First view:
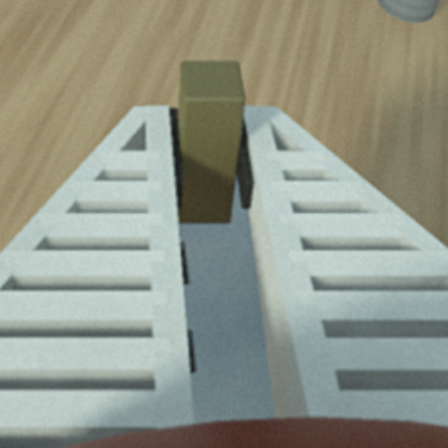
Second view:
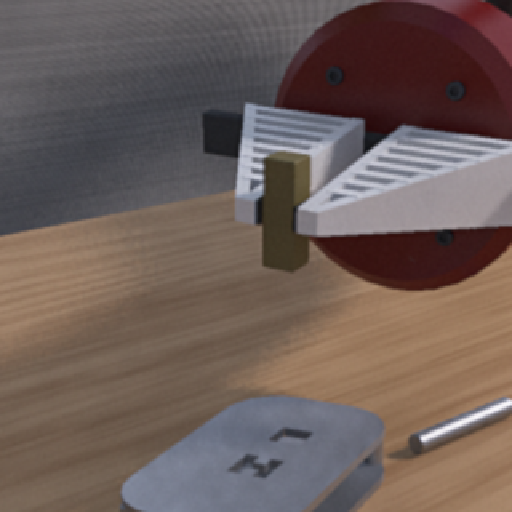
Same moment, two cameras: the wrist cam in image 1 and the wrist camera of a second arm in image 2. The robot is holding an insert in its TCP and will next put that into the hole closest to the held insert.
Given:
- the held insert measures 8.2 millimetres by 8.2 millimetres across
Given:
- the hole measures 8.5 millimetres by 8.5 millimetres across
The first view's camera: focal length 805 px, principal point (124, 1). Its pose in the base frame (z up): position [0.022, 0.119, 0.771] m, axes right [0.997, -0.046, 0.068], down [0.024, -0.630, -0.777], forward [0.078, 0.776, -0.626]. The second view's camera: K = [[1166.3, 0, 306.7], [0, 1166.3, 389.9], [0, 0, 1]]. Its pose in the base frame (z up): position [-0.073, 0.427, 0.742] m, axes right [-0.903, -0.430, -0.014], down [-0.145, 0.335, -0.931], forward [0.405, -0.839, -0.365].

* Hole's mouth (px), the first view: (172, 351)
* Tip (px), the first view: (201, 203)
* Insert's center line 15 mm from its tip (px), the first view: (207, 134)
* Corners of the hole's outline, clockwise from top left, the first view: (148, 329), (192, 329), (197, 373), (151, 373)
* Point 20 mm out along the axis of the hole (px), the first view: (184, 292)
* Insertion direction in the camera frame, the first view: [-0.07, 0.78, 0.63]
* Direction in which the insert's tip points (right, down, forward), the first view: [0.00, 0.81, 0.58]
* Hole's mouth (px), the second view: (291, 436)
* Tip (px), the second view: (285, 265)
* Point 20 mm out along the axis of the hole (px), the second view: (289, 359)
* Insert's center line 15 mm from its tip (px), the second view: (286, 202)
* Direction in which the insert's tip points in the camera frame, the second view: [-0.02, 0.90, 0.44]
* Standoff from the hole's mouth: 43.4 mm
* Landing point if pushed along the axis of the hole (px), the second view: (289, 437)
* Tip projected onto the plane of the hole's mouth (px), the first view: (172, 346)

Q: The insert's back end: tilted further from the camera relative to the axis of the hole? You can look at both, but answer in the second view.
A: No

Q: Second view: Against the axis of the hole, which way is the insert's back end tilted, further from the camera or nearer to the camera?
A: Nearer

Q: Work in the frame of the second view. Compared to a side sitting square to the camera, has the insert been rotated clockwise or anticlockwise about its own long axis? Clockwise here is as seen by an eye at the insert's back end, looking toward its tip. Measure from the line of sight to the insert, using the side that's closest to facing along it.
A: Clockwise

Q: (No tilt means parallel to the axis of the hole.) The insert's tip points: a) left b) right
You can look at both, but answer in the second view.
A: a

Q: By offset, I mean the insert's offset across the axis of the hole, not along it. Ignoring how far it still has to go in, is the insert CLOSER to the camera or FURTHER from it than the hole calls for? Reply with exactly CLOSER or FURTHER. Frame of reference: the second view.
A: CLOSER
